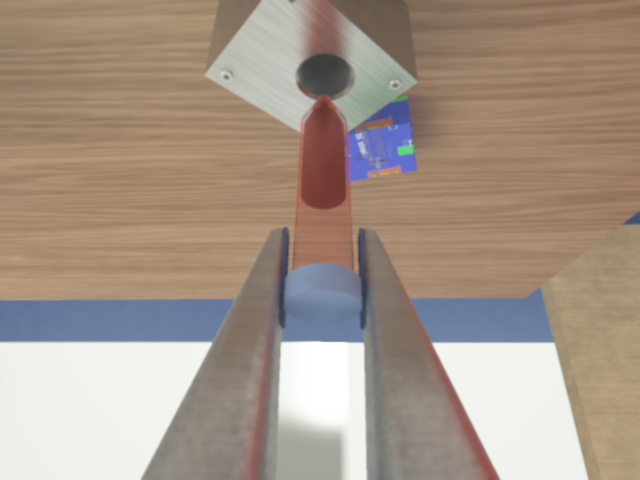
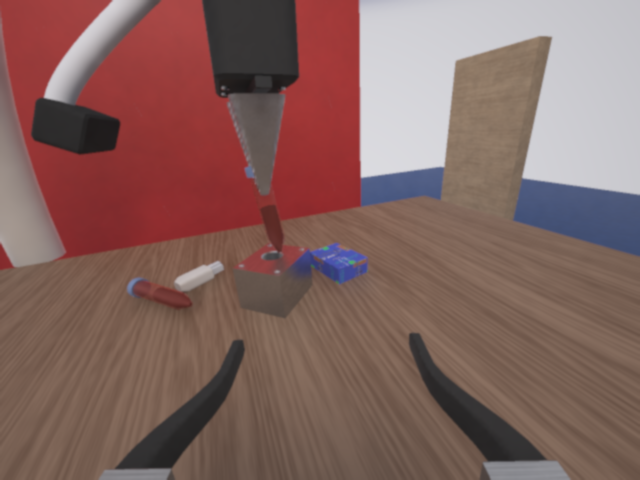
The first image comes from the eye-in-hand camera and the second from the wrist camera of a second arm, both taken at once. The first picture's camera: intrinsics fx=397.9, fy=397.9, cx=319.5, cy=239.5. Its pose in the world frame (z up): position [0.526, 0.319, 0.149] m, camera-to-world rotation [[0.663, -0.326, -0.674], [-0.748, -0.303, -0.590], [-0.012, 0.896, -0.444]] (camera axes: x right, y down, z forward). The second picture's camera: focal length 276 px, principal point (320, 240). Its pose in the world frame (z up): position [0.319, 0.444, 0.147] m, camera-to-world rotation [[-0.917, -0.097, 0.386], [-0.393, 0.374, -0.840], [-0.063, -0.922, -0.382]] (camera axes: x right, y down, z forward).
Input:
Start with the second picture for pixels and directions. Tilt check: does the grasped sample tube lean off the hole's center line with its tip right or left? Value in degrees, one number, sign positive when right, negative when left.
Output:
7

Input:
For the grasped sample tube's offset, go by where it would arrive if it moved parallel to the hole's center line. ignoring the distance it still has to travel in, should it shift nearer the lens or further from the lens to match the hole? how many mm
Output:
nearer the lens, 0.6 mm

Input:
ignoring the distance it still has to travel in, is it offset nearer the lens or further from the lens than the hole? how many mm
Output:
further from the lens, 0.6 mm

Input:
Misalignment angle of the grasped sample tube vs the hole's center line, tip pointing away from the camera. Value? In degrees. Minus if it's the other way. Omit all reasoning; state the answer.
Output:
1
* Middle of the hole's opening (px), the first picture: (325, 78)
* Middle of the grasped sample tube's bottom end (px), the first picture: (324, 99)
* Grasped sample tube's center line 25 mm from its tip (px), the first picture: (323, 150)
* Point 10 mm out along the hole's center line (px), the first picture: (324, 100)
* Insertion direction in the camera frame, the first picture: [0.01, -0.90, 0.44]
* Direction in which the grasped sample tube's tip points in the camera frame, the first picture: [0.01, -0.83, 0.55]
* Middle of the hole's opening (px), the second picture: (272, 255)
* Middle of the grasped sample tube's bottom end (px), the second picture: (280, 252)
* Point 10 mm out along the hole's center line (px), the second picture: (270, 245)
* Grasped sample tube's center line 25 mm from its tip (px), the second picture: (273, 227)
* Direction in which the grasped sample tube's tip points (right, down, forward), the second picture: [0.18, 0.89, 0.41]
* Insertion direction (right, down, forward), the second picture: [0.06, 0.92, 0.38]
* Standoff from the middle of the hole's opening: 1.7 mm
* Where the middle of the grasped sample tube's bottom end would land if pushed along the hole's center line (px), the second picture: (280, 254)
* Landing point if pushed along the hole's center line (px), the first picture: (324, 96)
